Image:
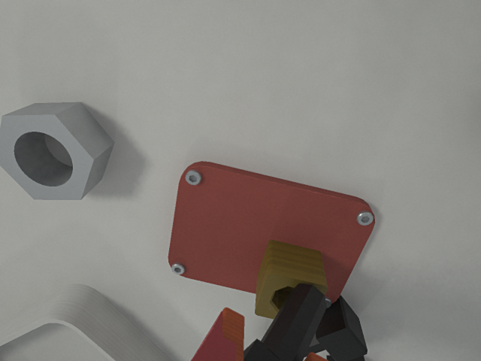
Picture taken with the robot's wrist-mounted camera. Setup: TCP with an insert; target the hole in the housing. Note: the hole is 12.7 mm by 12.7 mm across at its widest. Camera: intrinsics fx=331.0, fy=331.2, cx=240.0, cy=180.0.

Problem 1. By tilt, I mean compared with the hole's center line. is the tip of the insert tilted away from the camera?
yes
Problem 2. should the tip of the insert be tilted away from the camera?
no
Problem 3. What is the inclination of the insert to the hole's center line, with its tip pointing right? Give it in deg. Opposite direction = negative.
24
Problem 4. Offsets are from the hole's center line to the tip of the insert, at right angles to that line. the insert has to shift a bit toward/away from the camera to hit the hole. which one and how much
away, 4.3 mm
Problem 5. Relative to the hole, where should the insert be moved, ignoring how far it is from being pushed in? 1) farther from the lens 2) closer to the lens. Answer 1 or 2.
1
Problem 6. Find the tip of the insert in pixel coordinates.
(308, 298)
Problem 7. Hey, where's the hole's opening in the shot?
(289, 301)
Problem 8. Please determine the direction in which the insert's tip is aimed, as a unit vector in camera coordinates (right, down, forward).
[0.50, -0.35, 0.79]
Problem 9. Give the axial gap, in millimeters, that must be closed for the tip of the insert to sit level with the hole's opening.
2.9 mm
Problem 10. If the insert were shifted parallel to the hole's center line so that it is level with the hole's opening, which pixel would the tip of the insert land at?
(308, 292)
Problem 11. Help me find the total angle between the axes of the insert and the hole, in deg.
25°
